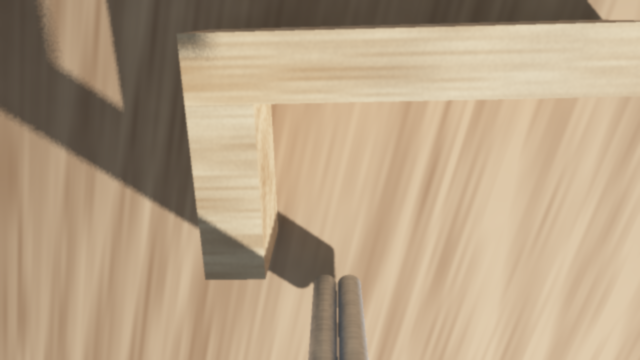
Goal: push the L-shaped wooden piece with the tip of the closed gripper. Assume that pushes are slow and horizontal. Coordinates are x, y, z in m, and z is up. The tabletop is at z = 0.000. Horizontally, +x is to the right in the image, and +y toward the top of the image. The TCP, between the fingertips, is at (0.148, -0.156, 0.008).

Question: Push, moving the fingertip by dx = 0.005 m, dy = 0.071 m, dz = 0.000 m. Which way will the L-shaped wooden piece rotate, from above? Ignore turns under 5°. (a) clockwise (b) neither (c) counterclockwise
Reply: b

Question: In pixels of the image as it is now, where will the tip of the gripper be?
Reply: (364, 31)
